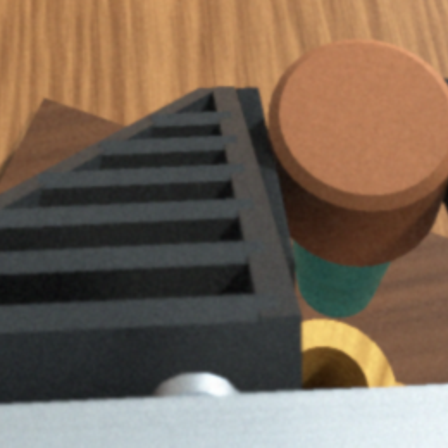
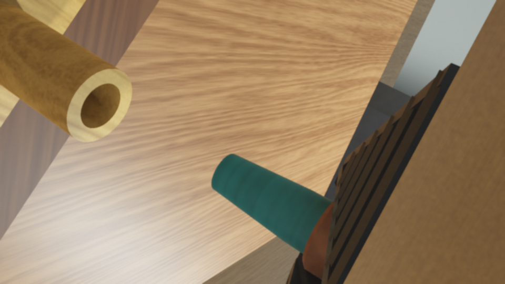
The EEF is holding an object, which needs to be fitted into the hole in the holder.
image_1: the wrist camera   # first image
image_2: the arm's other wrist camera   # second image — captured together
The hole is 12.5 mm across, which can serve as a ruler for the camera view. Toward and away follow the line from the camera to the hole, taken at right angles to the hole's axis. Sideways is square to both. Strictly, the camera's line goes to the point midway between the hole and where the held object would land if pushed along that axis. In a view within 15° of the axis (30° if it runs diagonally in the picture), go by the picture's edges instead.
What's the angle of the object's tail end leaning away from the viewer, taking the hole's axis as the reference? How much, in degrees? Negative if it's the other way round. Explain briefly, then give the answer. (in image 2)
If it were straight, the object would be seen about 66° from end-on
It's seen about 65° from end-on
Its tail end leans 66 - 65 = 1° toward the viewer, so its tip points away from the viewer
=> -1
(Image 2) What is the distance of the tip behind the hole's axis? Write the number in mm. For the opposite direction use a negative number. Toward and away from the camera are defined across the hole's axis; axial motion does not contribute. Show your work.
Image 2: tip at (224, 171), hole at (101, 106)
Image 1: tip at (336, 278), hole at (325, 390)
Let g be the gap along the axis, d the offset away from image 2's camera, and s the offset downward in image 2
s ≈ -3.0 mm
In image 2 it looks 30.0 mm out along the axis: 0.78 g + 0.63 d + 0.01 s = 30.0
In image 1 it looks 12.0 mm out along the axis: 0.28 g + 0.96 d = 12.0
Solving: g = 37.2 mm, d = 1.7 mm
=> 1.7
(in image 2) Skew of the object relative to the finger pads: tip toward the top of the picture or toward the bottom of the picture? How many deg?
Down, 2°
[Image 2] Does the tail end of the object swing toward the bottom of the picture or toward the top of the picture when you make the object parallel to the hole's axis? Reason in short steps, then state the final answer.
Tip at (224, 171)
20 mm back along its center line: (299, 216)
If it were straight, that would be at (297, 219)
The difference has a component of 3.4 px toward the top of the picture
At about 4.78 px/mm, that's 3.4 / 4.78 = 0.7 mm
Its tail end leans asin(0.7 / 20) = 2° that way, so its tip points toward the bottom of the picture
=> Down
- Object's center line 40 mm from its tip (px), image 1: (364, 118)
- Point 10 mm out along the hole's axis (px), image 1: (332, 370)
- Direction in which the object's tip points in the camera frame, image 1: [0.06, 0.60, 0.80]
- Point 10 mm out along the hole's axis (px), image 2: (129, 124)
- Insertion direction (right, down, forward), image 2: [-0.79, -0.48, 0.39]
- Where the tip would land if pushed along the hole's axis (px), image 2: (112, 98)
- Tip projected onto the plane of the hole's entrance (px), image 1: (310, 369)
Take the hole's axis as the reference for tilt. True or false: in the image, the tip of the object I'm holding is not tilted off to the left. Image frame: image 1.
True
